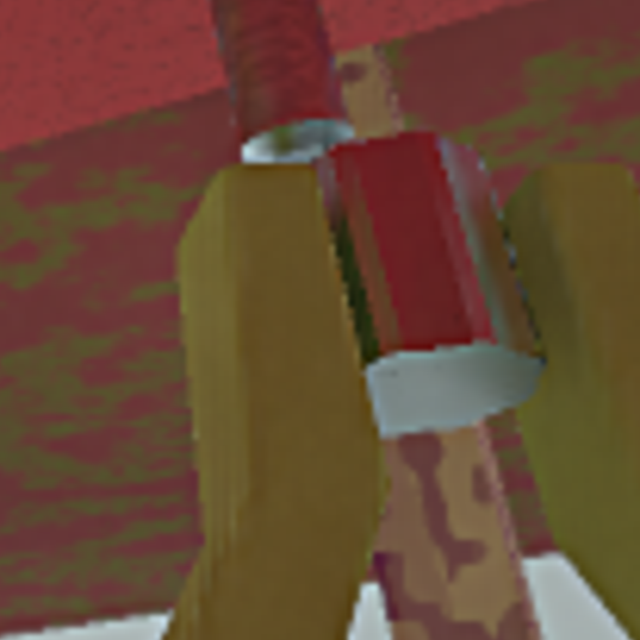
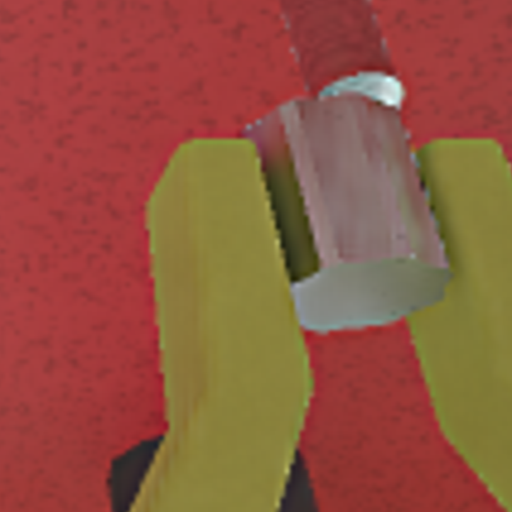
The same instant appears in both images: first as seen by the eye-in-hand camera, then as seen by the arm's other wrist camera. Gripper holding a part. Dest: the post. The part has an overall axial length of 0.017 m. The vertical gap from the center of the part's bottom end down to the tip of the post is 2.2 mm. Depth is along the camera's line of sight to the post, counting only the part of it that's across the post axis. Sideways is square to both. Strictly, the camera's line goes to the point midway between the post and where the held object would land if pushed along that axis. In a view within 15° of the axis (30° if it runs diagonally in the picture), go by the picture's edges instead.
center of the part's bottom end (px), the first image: [373, 183]
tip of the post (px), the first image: [302, 163]
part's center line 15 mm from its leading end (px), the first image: [423, 369]
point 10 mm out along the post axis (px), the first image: [332, 288]
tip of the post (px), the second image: [361, 114]
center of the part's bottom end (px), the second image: [313, 134]
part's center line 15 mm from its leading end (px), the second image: [354, 278]
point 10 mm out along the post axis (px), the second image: [389, 199]
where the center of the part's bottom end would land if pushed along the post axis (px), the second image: [308, 116]
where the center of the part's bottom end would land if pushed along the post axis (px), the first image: [366, 156]
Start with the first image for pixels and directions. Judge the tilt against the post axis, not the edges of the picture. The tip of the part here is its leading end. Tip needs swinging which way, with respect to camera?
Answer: Toward the camera.
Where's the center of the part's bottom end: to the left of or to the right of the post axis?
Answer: right
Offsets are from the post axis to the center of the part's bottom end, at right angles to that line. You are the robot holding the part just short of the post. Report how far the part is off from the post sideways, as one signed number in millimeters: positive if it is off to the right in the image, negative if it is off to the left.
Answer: +4.4 mm
